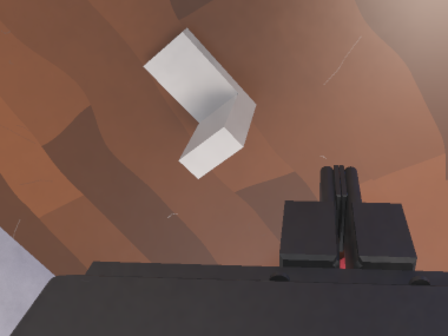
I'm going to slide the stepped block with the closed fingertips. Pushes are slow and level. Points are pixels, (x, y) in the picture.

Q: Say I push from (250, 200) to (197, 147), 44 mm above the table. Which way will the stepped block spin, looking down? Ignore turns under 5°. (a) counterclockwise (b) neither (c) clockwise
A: c
